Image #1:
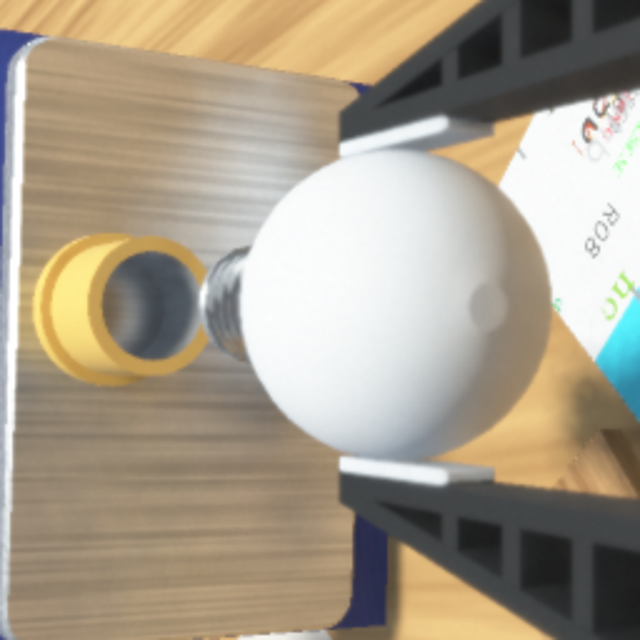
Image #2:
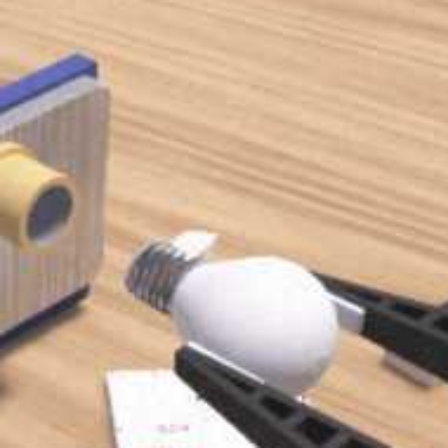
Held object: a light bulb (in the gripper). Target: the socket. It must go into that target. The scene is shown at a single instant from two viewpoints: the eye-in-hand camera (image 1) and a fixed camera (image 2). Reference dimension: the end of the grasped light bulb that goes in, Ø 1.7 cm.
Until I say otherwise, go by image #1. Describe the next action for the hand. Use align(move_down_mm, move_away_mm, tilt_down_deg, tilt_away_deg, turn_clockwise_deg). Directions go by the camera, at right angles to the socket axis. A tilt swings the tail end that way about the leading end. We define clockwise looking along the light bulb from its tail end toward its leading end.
align(-1.0, 0.8, -2, 0, 0)
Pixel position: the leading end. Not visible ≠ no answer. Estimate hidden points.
(249, 304)
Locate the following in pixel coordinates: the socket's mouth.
(153, 305)
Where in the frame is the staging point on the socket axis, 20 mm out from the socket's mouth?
(203, 301)
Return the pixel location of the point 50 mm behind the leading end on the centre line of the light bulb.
(451, 306)
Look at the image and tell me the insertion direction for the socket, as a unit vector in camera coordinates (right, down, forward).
[-0.49, 0.00, 0.87]
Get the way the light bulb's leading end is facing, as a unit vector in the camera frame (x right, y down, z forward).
[-0.49, -0.04, 0.87]
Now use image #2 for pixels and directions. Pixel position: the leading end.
(146, 267)
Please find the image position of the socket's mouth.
(49, 215)
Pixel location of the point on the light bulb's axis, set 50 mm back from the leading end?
(296, 353)
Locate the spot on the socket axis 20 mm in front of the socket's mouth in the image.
(101, 243)
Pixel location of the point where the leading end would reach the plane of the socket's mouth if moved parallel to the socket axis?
(47, 215)
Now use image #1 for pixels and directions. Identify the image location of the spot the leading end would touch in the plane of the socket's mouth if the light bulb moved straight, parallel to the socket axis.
(149, 312)
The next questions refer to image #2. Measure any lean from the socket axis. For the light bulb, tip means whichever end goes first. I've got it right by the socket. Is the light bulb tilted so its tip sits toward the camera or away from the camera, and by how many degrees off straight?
Tip away from the camera, 2°
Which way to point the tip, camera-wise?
Toward the camera.
